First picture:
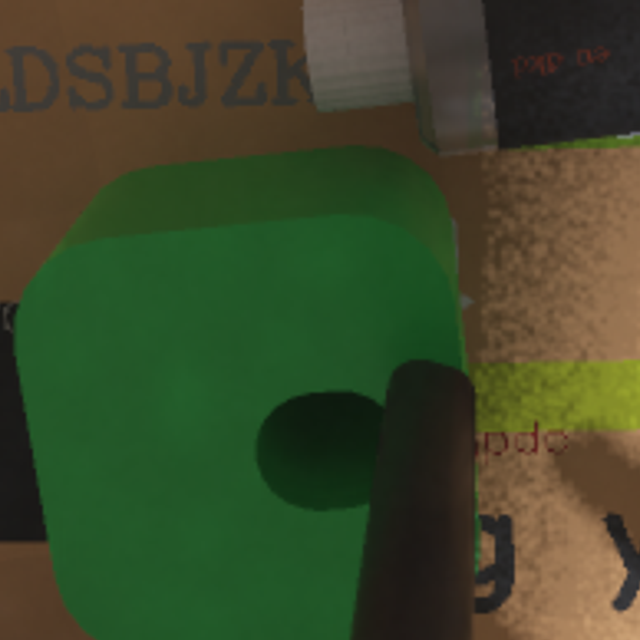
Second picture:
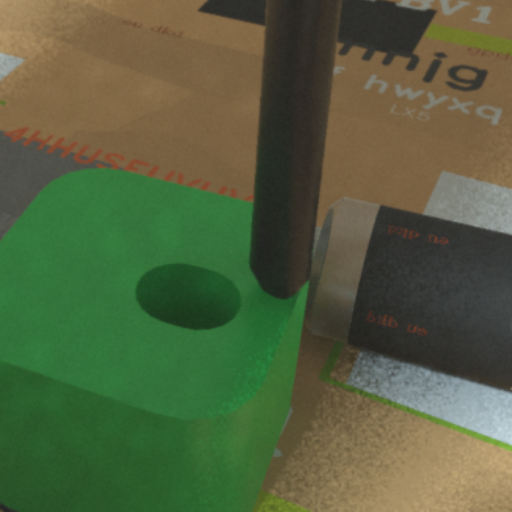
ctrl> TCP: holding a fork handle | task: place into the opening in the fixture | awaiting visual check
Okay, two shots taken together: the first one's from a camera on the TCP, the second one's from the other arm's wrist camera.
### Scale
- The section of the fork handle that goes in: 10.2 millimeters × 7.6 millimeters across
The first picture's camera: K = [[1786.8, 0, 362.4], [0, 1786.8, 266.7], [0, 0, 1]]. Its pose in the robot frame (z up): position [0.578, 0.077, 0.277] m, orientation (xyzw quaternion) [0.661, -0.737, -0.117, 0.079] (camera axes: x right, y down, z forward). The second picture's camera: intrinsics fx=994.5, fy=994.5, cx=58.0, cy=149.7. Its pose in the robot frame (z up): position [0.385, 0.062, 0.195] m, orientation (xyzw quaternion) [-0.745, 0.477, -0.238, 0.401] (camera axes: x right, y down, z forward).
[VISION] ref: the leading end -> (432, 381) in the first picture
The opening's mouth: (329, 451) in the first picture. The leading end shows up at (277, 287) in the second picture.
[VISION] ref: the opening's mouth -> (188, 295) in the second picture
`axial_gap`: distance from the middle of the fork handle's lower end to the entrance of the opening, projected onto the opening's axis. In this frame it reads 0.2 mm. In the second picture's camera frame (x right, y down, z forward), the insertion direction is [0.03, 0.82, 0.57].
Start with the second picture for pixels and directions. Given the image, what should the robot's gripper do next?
Turn the fork handle 22° anticlockwise, as seen from its back end. Move the fork handle 14.2 mm to the left and 4.2 mm nearer to the camera. Then guide it straight in.

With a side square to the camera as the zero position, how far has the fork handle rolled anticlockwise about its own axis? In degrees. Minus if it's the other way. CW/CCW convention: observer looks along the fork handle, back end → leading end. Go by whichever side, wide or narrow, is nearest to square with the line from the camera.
-34
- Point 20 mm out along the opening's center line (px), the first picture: (318, 522)
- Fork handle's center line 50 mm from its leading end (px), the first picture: (416, 579)
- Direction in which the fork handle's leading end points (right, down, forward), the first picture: [0.06, -0.29, 0.96]
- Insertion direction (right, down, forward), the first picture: [0.04, -0.28, 0.96]
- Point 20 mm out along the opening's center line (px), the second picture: (194, 197)
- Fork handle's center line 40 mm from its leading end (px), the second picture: (297, 74)
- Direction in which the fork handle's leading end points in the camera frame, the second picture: [0.06, 0.83, 0.56]
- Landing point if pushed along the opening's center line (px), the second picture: (277, 288)
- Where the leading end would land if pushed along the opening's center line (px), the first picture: (432, 381)

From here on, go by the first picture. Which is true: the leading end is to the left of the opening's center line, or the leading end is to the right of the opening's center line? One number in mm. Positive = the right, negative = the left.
+11.2

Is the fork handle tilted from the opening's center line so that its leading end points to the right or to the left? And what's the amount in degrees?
Right, 1°

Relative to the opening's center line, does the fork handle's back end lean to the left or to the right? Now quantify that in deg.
Left, 1°
